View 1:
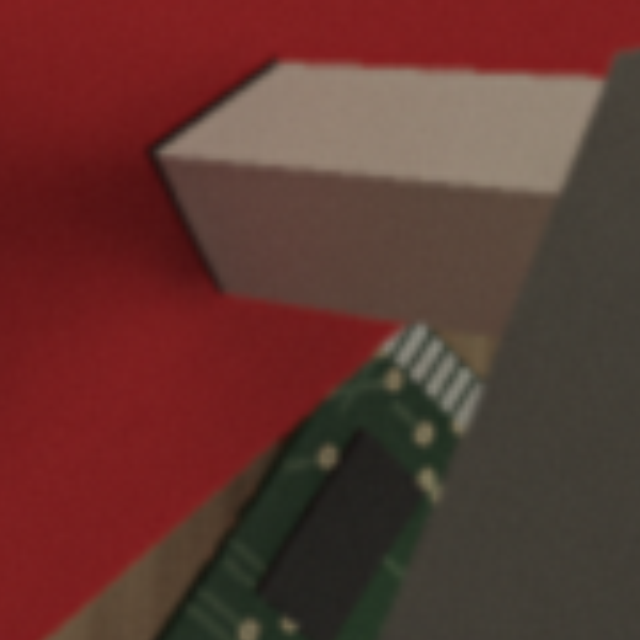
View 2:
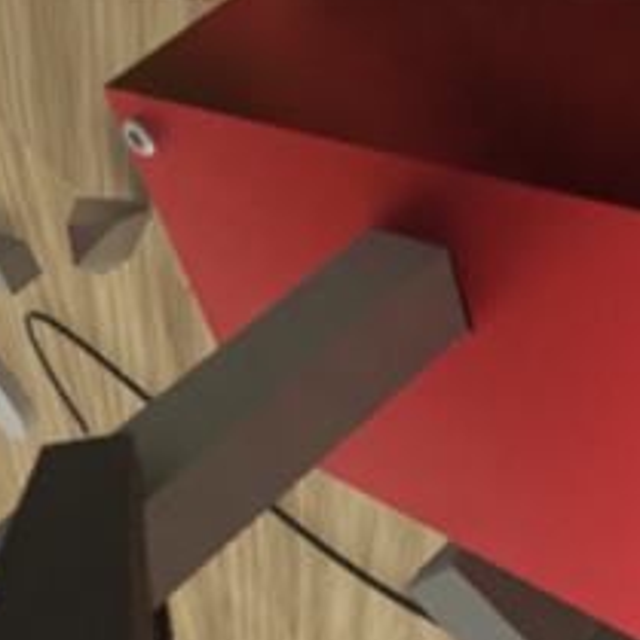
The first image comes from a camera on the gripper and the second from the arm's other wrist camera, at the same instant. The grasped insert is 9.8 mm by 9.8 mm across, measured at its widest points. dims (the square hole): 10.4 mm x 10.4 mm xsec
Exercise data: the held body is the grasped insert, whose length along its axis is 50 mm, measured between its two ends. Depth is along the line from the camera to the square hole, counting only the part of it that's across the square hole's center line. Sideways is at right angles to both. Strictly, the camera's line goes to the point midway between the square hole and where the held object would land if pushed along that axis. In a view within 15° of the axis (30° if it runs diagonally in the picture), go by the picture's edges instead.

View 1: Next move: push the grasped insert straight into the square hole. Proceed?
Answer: Yes. It's lined up and straight, so guide it straight in.
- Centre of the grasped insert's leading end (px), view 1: (253, 176)
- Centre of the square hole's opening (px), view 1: (247, 174)
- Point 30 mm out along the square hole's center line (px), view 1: (576, 188)
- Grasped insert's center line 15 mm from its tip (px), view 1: (408, 193)
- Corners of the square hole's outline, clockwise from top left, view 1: (143, 148), (275, 55), (344, 198), (219, 297)
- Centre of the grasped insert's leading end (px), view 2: (418, 278)
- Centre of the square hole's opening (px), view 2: (421, 278)
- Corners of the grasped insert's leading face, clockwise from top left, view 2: (369, 226), (446, 249), (468, 331), (392, 305)
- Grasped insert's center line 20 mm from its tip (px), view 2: (274, 399)
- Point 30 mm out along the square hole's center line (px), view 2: (202, 475)
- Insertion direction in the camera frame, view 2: [0.73, -0.58, 0.37]
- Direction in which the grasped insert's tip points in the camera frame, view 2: [0.74, -0.55, 0.39]
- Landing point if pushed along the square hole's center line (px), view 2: (420, 276)
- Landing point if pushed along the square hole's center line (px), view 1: (249, 176)
